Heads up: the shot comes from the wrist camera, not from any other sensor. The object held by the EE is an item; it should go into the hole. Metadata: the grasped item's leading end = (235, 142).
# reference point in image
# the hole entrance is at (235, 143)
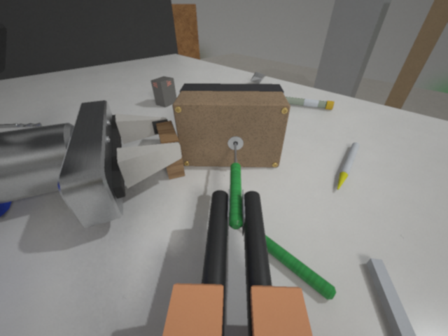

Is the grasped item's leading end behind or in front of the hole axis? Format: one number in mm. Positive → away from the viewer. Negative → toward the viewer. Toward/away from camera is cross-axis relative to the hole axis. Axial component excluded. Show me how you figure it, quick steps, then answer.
Leading end at (235, 142), hole at (235, 143)
Gap along the axis ≈ 0.2 mm
Pushed straight in, it lands at (235, 142)
Its miss has a component of 1.3 px toward the viewer
Scale that way ≈ 0.84 px/mm
Offset = 1.3 / 0.84 = 1.5 mm
Final answer: -1.5

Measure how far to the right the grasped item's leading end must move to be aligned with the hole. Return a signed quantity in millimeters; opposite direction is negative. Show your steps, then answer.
Leading end at (235, 142), hole at (235, 143)
Gap along the axis ≈ 0.2 mm
Pushed straight in, it lands at (235, 142)
Its miss has a component of 0.2 px to the left
Scale that way ≈ 0.98 px/mm
Offset = 0.2 / 0.98 = 0.2 mm
Final answer: +0.2

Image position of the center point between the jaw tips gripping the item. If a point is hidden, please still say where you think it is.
(235, 199)

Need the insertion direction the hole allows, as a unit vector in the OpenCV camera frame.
[0.02, -0.61, 0.79]

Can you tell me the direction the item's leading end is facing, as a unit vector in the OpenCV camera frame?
[0.02, -0.61, 0.79]

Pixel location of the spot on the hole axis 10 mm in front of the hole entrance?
(235, 148)

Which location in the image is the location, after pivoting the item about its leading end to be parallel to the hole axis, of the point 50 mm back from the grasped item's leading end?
(235, 174)
